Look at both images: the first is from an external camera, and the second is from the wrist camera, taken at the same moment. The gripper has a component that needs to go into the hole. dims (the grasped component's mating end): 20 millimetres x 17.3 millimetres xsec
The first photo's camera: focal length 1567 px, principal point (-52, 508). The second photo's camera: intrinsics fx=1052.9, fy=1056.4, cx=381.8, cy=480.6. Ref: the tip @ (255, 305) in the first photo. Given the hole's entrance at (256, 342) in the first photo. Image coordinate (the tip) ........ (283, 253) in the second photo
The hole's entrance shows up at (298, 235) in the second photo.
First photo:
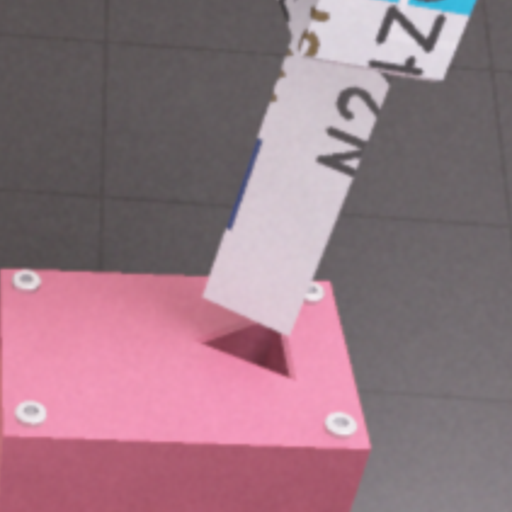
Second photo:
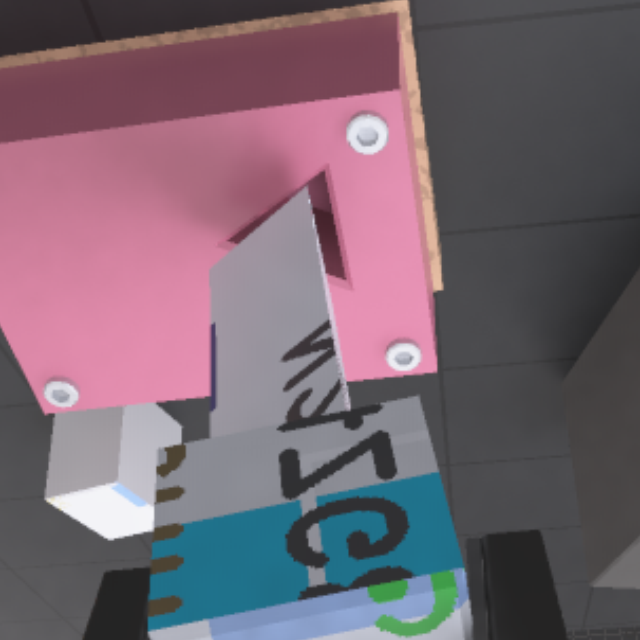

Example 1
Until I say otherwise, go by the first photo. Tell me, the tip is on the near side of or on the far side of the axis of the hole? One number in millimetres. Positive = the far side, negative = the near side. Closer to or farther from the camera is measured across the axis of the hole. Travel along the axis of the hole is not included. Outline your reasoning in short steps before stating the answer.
The first photo: tip at (255, 305), hole at (256, 342)
The second photo: tip at (283, 253), hole at (298, 235)
Let g be the gap along the axis, d the offset away from the first photo's camera, and s the offset to the right in the first photo
s ≈ -2.1 mm
In the first photo it looks 7.6 mm out along the axis: 0.78 g + 0.63 d = 7.6
In the second photo it looks 3.0 mm out along the axis: 0.55 g - 0.83 d - 0.01 s = 3.0
Solving: g = 8.2 mm, d = 1.9 mm
Answer: 1.9

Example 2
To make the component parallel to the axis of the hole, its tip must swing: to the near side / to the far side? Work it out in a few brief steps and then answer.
Tip at (255, 305)
50 mm back along its center line: (336, 89)
If it were straight, that would be at (303, 97)
The difference has a component of 18.1 px to the far side
At about 2.79 px/mm, that's 18.1 / 2.79 = 6.5 mm
Its rear end leans asin(6.5 / 50) = 7° that way, so its tip points to the near side
Answer: Far side

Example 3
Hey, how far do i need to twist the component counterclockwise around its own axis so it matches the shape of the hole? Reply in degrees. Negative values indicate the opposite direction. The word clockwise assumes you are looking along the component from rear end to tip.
0

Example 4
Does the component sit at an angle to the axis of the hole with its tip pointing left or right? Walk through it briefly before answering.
Tip at (255, 305)
50 mm back along its center line: (336, 89)
If it were straight, that would be at (303, 97)
The difference has a component of 29.9 px right
At about 5.36 px/mm, that's 29.9 / 5.36 = 5.6 mm
Its rear end leans asin(5.6 / 50) = 6° that way, so its tip points left
Answer: Left
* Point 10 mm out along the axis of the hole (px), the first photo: (265, 306)
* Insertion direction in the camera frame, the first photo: [-0.04, 0.68, 0.73]
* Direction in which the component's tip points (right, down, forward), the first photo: [-0.18, 0.74, 0.65]
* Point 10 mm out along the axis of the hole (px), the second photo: (295, 272)
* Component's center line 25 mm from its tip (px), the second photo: (293, 341)
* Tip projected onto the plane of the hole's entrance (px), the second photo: (286, 223)
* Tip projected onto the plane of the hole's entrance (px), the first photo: (248, 334)
